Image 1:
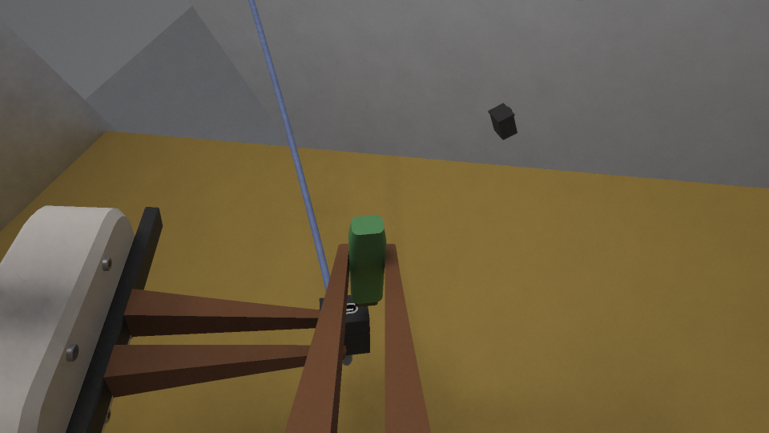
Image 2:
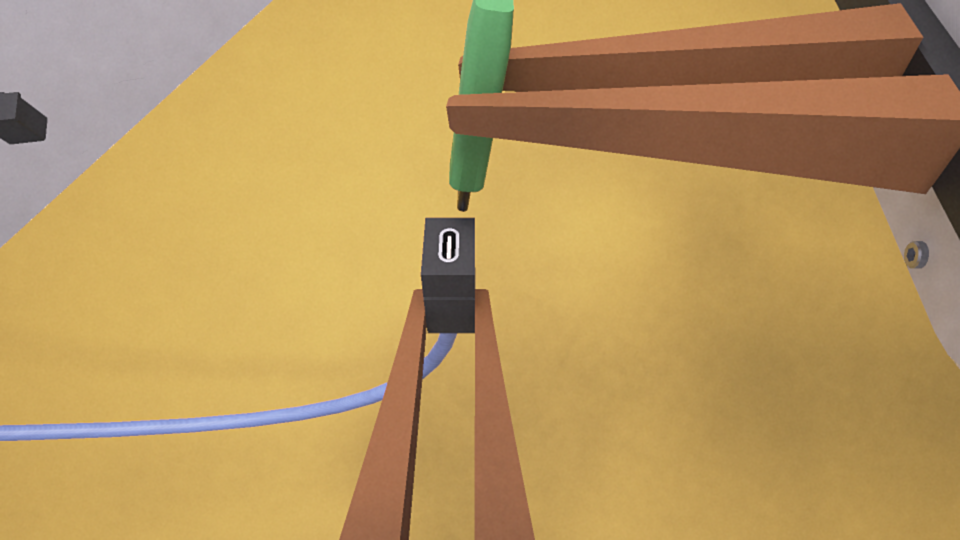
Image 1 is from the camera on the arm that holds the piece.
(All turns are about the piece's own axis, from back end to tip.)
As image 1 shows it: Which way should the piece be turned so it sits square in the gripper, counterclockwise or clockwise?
clockwise
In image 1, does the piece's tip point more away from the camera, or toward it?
away
